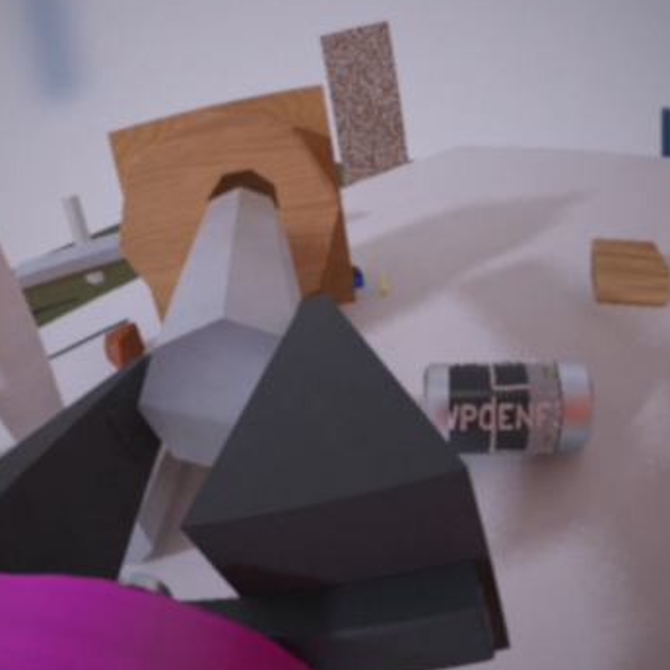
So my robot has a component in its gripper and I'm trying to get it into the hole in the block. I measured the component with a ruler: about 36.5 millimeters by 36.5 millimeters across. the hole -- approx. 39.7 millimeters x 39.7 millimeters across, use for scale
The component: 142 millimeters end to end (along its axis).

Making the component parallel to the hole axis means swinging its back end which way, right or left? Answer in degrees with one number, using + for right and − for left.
-6
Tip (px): (241,228)
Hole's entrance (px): (243,204)
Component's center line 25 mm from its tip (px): (240,243)
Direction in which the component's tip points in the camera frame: [-0.10, -0.45, 0.89]
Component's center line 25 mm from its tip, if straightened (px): (234,243)
